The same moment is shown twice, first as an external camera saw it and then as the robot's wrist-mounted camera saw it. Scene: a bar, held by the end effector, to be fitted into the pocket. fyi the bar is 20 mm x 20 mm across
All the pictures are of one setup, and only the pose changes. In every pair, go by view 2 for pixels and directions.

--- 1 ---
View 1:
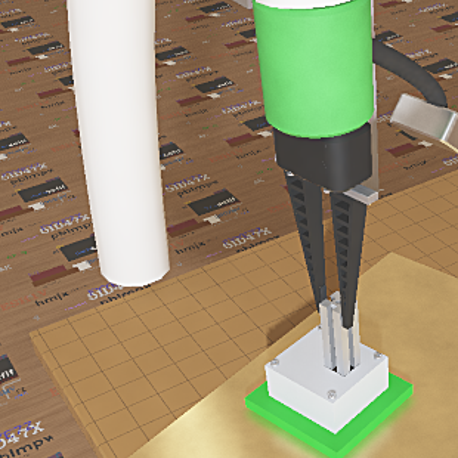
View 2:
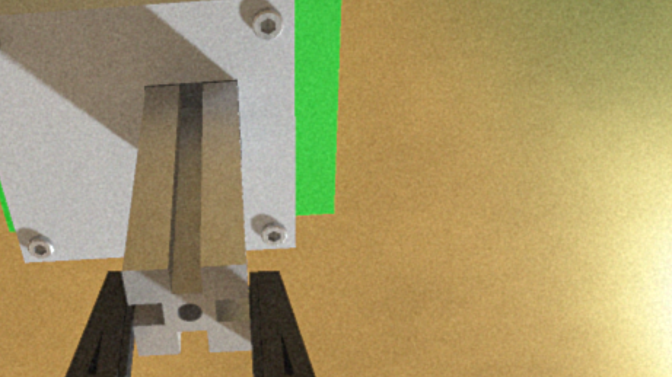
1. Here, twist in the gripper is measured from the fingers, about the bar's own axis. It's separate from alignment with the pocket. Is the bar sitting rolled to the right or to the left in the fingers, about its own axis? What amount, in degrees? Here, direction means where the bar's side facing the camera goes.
left, 4.1°
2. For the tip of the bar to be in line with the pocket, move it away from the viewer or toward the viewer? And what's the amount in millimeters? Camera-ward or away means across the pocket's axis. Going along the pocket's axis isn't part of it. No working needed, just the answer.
0.0 mm
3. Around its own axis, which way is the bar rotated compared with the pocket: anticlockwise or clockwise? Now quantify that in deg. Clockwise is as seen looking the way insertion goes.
0.0°
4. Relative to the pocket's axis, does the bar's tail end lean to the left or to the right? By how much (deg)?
right, 0.2°
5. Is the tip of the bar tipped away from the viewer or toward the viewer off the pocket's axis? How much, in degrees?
toward, 0.4°

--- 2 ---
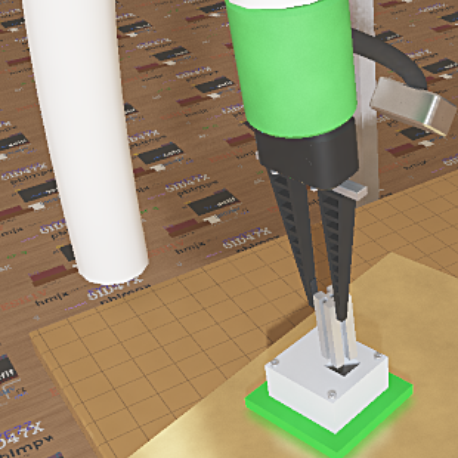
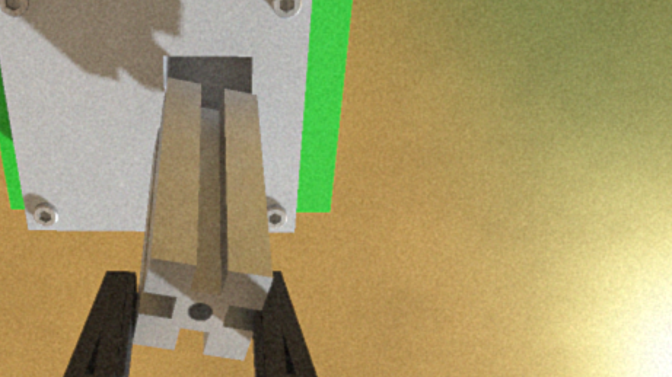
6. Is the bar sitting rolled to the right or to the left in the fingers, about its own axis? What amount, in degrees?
right, 12.2°
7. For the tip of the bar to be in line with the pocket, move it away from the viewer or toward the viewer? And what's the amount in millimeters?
toward, 2.2 mm
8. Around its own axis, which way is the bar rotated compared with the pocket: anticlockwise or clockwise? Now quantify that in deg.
clockwise, 12.2°
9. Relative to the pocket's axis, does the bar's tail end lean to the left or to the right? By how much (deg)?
right, 1.1°
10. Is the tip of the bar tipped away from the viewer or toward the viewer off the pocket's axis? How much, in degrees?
toward, 4.0°

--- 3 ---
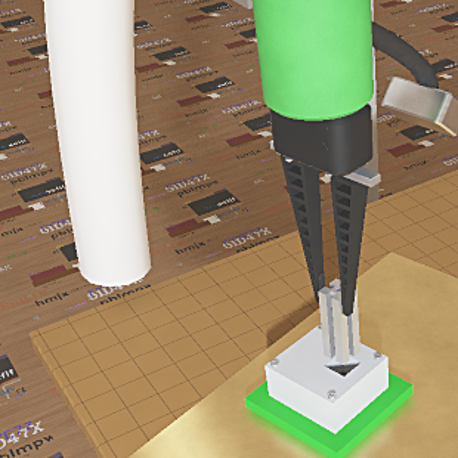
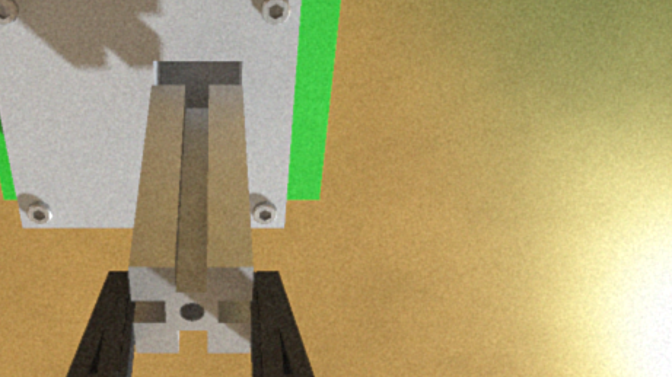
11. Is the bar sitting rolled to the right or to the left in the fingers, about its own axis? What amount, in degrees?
0.0°
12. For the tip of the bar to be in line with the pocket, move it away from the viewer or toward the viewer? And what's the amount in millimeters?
0.0 mm
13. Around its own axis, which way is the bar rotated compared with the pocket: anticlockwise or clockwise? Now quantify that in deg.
0.0°
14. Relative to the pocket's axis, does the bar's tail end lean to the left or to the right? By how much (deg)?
0.0°
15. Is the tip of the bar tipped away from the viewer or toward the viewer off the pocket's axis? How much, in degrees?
0.0°

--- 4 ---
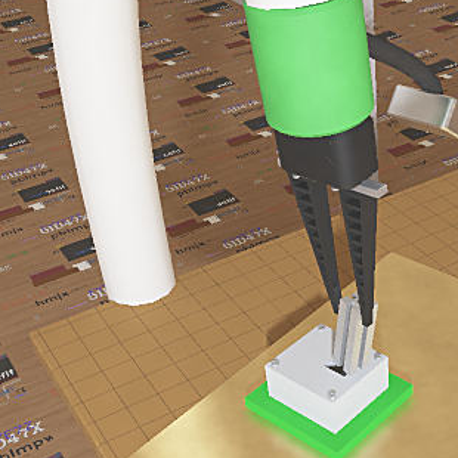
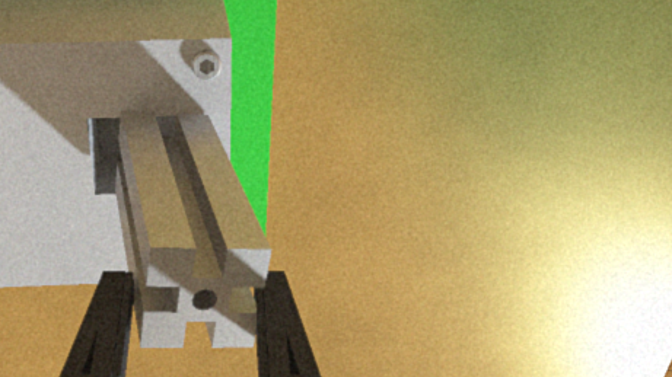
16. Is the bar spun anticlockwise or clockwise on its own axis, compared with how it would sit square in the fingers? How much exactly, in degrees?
clockwise, 7.4°
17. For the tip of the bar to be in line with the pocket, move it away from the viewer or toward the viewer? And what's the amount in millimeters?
away, 2.5 mm
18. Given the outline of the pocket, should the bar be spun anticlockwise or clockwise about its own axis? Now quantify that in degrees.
anticlockwise, 8.1°
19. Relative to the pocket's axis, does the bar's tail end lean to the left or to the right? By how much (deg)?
right, 6.2°
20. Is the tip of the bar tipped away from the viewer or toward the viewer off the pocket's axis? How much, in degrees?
away, 5.9°
